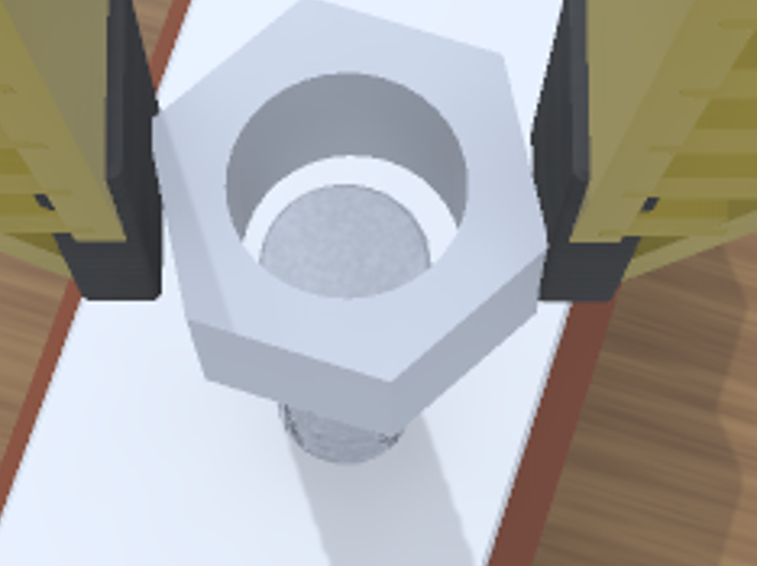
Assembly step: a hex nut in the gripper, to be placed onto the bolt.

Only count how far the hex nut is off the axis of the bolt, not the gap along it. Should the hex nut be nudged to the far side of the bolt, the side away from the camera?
Yes
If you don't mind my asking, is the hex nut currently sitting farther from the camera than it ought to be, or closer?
closer
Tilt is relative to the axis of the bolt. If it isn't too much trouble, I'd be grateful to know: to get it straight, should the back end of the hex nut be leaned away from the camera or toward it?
Toward
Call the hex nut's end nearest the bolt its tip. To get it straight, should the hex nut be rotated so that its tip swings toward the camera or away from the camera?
Away from the camera
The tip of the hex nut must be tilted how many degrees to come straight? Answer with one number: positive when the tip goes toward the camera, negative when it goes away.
-4°
